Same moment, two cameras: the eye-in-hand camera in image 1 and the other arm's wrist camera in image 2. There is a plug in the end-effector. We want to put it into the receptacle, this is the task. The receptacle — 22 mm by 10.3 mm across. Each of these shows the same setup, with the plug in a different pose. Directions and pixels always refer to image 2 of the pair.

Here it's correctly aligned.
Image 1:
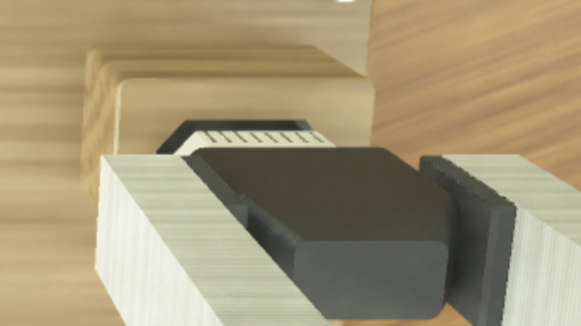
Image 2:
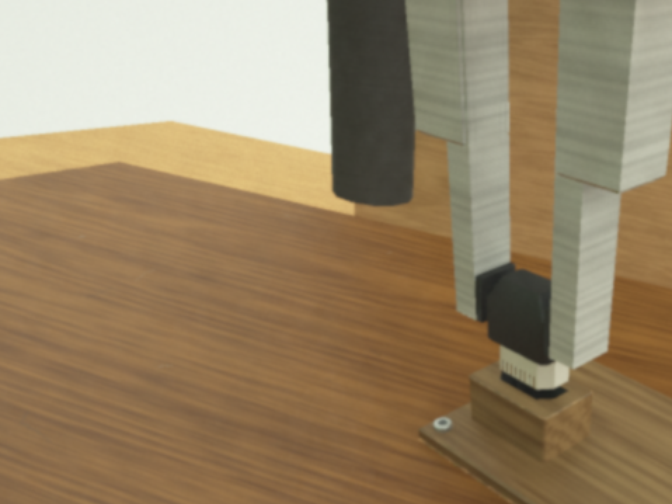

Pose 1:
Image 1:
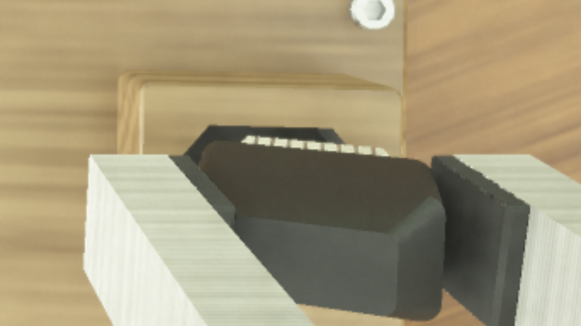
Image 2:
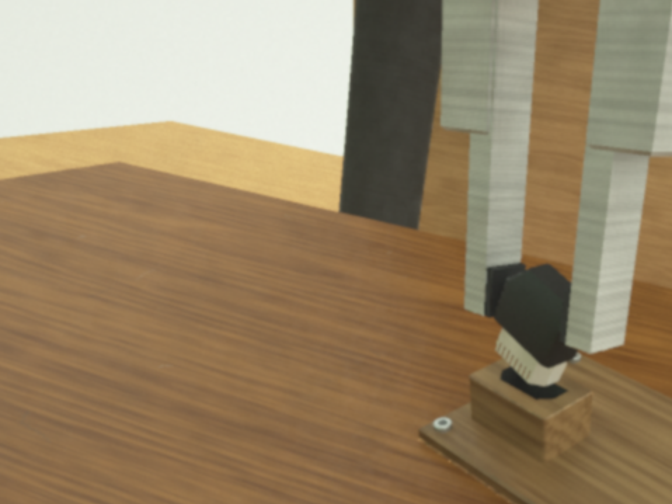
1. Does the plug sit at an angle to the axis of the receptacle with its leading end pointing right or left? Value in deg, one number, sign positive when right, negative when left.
-18
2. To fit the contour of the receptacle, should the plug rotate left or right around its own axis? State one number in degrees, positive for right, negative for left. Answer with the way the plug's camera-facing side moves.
0
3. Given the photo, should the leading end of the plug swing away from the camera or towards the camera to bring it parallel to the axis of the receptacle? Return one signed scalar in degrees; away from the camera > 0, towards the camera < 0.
-9
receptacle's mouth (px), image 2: (529,382)
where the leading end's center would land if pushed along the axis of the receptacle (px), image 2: (523,377)
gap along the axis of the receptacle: 5.3 mm
